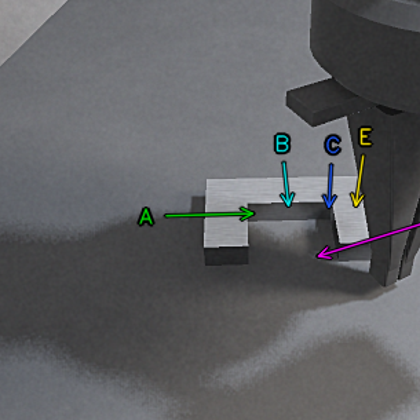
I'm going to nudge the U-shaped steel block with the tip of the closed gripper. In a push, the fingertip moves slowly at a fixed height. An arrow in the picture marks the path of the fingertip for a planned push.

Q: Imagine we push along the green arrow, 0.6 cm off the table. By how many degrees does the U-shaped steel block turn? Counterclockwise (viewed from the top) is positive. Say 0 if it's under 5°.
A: 0
